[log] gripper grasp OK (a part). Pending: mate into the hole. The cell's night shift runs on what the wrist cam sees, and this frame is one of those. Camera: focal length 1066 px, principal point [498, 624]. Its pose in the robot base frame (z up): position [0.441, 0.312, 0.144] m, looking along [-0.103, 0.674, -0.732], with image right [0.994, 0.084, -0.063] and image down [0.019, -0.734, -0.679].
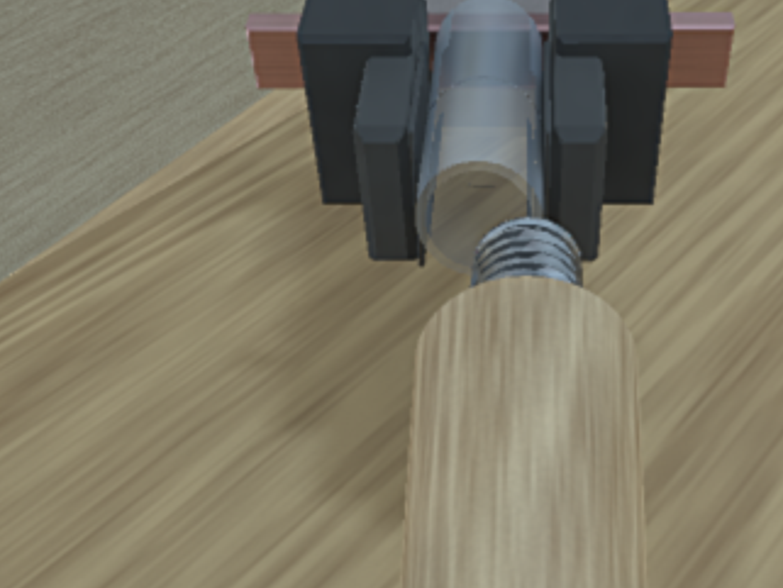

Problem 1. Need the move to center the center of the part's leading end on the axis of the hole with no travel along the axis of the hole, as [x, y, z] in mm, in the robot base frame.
[-7.5, -0.1, -2.4]
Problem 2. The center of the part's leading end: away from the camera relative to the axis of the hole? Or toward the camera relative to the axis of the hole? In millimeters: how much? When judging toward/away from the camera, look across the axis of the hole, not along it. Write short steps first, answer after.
Tip at [527, 264], hole at [479, 221]
Gap along the axis ≈ 15.1 mm
Pushed straight in, it lands at [527, 204]
Its miss has a component of 18.8 px toward the camera
Scale that way ≈ 5.96 px/mm
Offset = 18.8 / 5.96 = 3.2 mm
Answer: Toward, 3.2 mm
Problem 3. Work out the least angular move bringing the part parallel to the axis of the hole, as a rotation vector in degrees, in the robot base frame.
[0, 0, 0]
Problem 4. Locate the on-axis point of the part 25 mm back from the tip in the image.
[525, 381]
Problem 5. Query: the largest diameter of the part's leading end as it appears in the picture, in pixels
101 px
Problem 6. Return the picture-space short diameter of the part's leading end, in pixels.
88 px
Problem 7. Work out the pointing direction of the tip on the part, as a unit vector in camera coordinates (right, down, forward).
[0.02, -0.80, 0.60]
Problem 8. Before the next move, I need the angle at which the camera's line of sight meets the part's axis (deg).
35 deg
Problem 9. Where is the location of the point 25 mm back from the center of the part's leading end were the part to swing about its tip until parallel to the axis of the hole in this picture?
[525, 381]
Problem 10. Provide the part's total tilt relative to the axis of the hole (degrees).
0 deg
